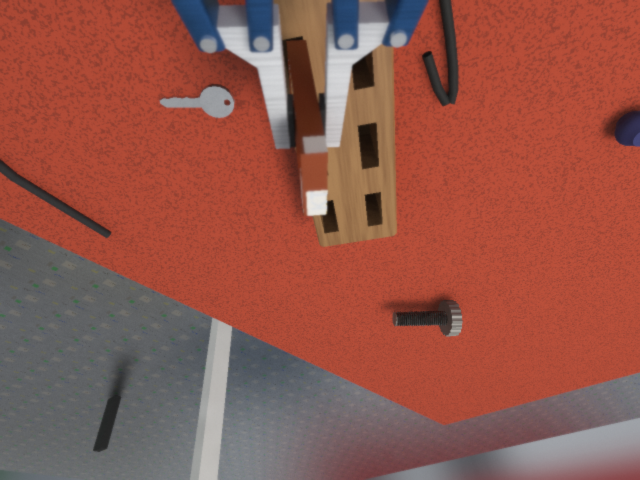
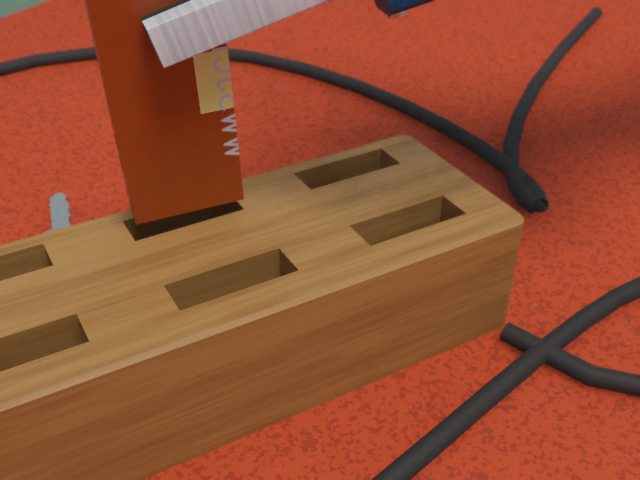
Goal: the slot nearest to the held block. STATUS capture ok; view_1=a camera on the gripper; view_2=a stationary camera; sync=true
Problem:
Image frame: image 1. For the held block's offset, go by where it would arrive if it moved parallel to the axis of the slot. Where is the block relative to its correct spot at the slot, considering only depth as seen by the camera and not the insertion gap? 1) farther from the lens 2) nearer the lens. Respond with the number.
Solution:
2
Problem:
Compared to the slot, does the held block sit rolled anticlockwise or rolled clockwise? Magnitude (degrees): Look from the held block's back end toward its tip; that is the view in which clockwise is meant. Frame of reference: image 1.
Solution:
9 deg clockwise
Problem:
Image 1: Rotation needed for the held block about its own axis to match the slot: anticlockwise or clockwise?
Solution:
anticlockwise
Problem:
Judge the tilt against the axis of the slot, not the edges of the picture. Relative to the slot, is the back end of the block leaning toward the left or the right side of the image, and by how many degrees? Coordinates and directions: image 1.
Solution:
Toward the right side, 2 degrees
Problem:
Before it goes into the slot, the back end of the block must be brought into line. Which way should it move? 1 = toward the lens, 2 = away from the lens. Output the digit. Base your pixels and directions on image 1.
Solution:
1
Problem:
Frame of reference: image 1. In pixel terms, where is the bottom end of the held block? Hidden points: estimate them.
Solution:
(297, 71)
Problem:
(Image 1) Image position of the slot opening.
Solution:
(298, 70)
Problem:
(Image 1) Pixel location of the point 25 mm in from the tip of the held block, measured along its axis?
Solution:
(301, 99)
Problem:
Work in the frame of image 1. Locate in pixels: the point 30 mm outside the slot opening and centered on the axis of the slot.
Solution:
(300, 101)
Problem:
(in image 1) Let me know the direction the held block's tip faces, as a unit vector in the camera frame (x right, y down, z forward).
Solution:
[-0.10, -0.77, 0.63]
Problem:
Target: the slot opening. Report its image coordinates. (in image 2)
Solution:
(184, 215)
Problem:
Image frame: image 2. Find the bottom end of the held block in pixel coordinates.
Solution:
(187, 203)
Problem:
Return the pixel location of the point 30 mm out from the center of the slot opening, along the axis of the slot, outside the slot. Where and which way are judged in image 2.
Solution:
(172, 114)
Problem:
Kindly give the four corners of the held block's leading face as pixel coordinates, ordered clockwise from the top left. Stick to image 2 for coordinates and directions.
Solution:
(130, 206), (234, 182), (244, 199), (136, 225)
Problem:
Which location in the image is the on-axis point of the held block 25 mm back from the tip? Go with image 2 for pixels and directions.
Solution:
(173, 121)
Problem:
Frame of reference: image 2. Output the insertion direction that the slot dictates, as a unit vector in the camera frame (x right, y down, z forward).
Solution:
[0.00, 0.82, 0.58]
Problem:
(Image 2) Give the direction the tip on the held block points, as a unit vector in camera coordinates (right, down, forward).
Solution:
[0.03, 0.78, 0.62]
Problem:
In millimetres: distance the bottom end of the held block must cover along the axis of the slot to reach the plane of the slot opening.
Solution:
3.5 mm
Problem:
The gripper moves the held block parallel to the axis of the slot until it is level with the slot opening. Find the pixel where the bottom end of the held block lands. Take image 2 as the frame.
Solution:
(188, 213)
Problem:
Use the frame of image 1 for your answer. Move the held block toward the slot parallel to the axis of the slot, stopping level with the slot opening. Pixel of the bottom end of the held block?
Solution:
(297, 68)
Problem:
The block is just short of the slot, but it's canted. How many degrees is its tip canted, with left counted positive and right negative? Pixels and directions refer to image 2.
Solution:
-2°
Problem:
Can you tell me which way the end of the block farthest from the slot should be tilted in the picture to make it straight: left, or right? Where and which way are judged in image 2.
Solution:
Right
